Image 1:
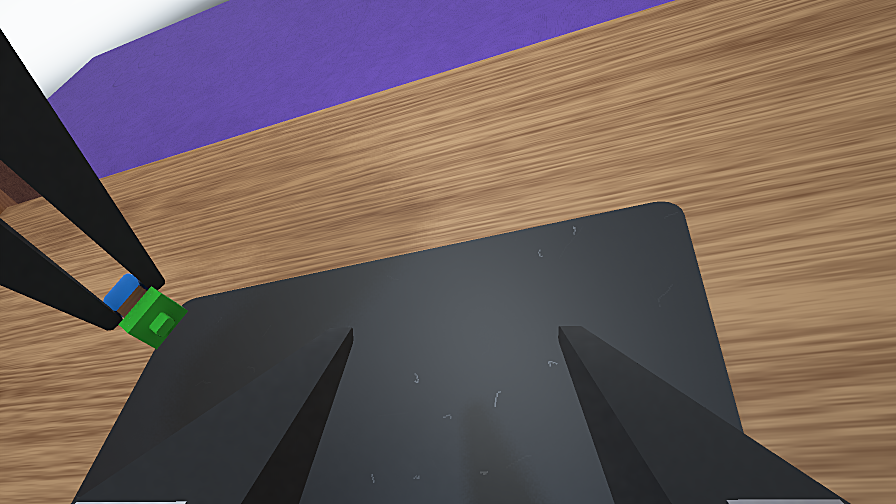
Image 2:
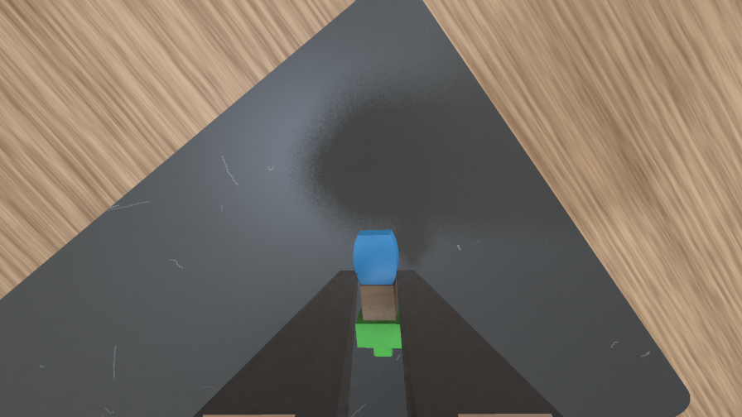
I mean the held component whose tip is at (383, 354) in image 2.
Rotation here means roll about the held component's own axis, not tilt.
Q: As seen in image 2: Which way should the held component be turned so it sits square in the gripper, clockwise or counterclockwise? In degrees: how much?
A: counterclockwise, 7.8°
